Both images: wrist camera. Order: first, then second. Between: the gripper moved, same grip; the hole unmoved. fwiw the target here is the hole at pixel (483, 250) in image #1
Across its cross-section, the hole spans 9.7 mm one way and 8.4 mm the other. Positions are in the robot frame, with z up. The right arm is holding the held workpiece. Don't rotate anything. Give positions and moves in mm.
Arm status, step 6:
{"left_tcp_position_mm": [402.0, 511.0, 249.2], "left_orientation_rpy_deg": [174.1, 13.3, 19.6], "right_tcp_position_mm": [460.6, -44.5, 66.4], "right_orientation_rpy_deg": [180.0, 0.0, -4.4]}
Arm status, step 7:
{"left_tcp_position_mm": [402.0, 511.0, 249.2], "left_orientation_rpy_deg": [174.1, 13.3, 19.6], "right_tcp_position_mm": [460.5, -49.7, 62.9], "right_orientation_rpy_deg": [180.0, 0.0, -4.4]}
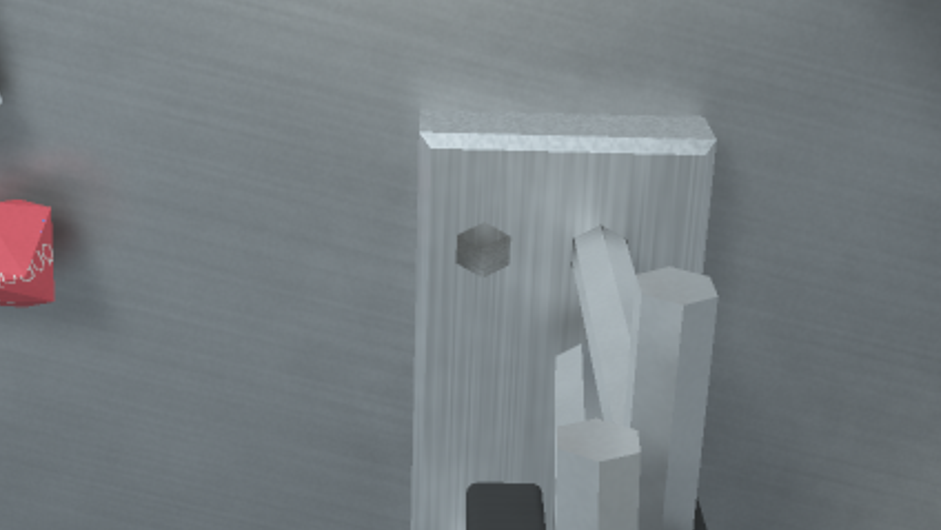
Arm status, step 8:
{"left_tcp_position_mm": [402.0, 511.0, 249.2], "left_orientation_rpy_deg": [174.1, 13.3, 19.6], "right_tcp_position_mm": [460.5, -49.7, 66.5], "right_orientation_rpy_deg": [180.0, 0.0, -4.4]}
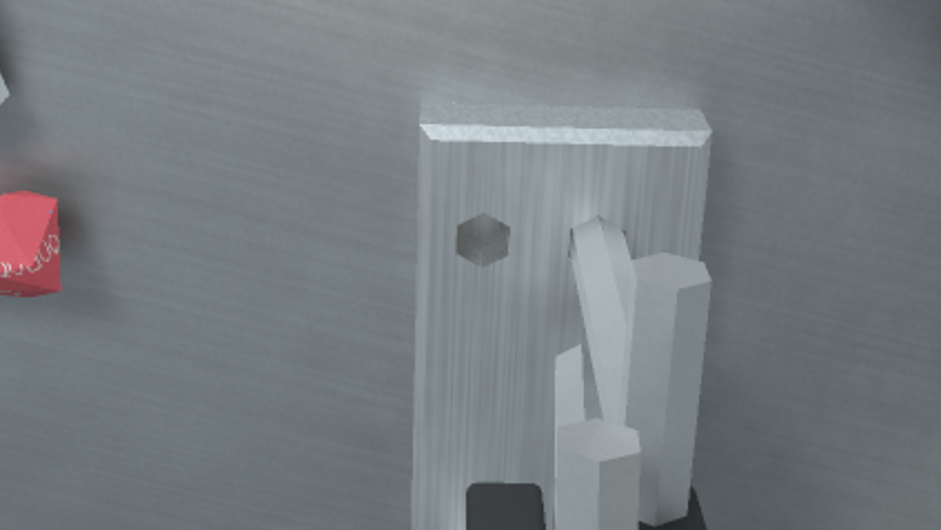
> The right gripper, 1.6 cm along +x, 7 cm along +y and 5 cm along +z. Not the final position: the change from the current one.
[16.0, 70.0, 50.0]
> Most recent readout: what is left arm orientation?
[174.1, 13.3, 19.6]
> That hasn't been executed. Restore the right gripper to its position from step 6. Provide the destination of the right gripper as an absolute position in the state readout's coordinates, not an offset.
[460.6, -44.5, 66.4]
